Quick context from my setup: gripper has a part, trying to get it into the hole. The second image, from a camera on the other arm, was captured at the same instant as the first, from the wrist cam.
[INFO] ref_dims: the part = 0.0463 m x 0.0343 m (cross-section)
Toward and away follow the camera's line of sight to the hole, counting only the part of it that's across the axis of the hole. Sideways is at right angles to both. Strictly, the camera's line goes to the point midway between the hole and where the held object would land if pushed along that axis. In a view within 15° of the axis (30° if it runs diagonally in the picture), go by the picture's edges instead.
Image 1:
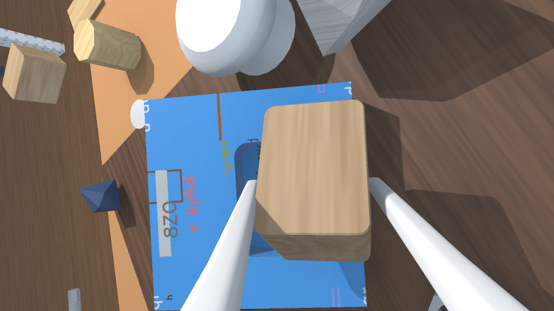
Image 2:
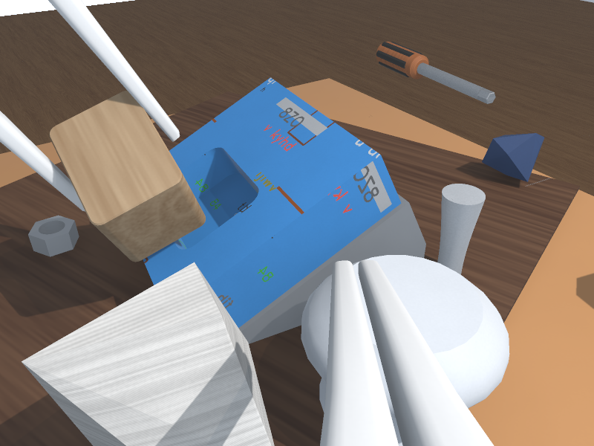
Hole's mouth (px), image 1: [280, 197]
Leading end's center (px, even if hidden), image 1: [324, 203]

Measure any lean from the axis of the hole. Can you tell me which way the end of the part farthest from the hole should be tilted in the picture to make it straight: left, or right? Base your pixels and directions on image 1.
Right
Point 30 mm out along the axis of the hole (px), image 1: [272, 206]

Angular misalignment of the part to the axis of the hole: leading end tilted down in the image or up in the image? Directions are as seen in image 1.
Down
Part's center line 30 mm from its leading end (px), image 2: [121, 164]
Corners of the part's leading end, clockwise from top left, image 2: [90, 179], [160, 141], [207, 222], [133, 264]

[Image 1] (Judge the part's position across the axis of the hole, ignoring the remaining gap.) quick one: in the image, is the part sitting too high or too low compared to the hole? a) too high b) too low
b

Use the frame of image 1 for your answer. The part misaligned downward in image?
Yes
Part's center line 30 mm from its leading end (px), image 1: [314, 171]
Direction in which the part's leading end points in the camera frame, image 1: [0.23, 0.47, 0.85]
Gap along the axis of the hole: 12.3 mm
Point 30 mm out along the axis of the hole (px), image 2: [162, 143]
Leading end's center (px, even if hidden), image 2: [147, 199]
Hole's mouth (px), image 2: [201, 194]
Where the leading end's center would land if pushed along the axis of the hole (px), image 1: [323, 200]

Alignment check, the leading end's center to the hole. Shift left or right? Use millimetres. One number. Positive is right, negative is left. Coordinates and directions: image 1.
-19.3

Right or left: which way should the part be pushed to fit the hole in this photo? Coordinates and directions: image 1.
It should be pushed to the left.
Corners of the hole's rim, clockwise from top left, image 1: [233, 143], [321, 137], [329, 254], [240, 257]
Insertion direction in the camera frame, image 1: [0.11, 0.02, 0.99]
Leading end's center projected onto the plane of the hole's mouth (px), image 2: [164, 218]
